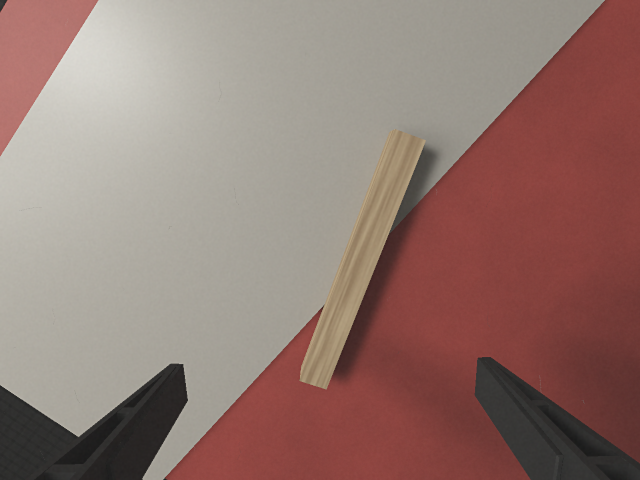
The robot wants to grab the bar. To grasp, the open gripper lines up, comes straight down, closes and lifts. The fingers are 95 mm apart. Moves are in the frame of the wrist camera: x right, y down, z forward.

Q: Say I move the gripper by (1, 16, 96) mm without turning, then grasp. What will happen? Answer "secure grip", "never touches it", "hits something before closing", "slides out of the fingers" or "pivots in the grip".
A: secure grip

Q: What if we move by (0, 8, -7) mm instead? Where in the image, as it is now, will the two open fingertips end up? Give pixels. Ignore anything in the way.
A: (177, 416) and (485, 411)

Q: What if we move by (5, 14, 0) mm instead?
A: (201, 424) and (491, 419)

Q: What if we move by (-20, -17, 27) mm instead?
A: (163, 312) and (394, 306)

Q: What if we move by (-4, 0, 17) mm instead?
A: (193, 363) and (444, 358)

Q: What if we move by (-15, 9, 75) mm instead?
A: (212, 340) and (383, 336)
